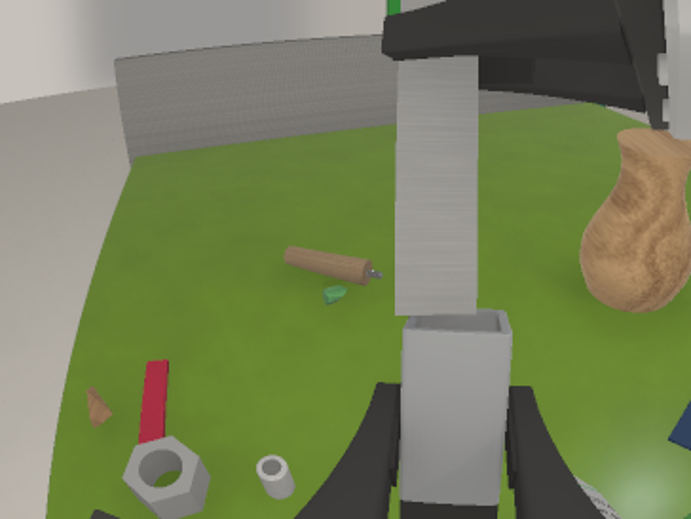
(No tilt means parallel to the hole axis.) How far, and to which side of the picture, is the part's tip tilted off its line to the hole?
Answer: 2.3° to the right
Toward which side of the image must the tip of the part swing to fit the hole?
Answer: Left
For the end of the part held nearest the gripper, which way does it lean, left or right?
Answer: left
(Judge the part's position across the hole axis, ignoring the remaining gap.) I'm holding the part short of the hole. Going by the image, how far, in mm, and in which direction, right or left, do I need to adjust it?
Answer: 5.5 mm, right
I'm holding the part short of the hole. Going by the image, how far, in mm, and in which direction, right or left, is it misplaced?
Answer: 5.5 mm, left
